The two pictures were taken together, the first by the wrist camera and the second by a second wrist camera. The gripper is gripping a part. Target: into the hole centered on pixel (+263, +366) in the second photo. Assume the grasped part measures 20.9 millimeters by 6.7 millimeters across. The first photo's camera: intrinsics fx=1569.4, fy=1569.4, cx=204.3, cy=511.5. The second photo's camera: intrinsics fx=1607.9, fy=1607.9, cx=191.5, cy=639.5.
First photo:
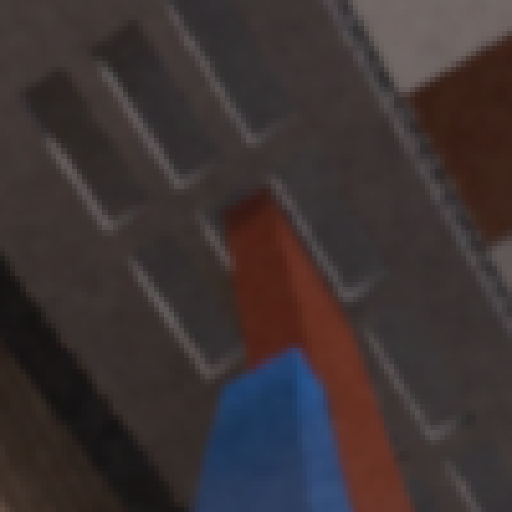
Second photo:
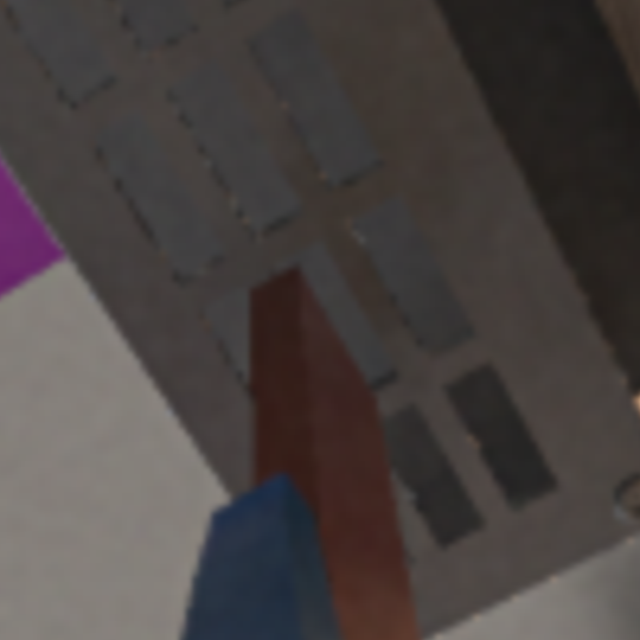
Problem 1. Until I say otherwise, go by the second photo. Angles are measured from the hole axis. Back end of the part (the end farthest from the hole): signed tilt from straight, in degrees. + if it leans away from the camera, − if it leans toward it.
2°

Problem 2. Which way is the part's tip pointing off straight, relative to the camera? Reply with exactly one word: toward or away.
toward

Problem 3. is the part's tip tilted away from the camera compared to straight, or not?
no

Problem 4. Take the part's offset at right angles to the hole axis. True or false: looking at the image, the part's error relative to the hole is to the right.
True

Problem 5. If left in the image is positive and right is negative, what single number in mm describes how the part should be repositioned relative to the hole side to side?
+7 mm

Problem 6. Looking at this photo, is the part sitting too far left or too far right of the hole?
It's sitting too far right.

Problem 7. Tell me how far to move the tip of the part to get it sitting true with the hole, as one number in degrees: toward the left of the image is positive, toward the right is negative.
2°

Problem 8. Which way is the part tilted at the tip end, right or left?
Right

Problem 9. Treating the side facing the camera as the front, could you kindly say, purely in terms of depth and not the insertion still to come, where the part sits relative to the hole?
In front of it
